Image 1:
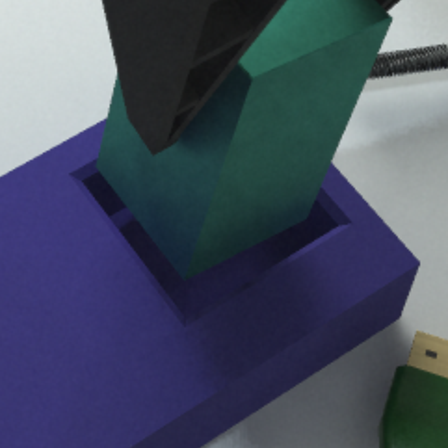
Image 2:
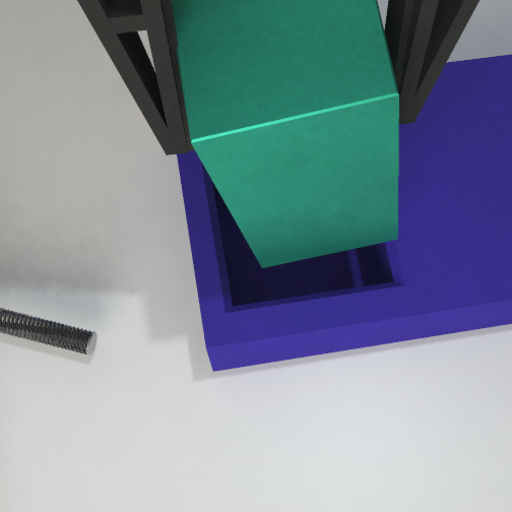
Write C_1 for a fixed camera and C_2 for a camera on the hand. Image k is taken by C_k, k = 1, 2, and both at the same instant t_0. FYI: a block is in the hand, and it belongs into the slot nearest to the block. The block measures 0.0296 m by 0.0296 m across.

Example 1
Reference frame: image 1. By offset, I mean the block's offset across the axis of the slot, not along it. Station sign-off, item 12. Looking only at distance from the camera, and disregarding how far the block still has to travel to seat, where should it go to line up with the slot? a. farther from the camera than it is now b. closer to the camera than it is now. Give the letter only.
a

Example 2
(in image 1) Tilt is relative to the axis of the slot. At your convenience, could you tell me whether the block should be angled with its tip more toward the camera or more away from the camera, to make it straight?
Away

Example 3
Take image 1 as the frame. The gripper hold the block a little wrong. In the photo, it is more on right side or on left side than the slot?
Left side

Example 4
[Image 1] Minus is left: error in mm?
-2 mm

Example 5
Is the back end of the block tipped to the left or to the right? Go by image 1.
right
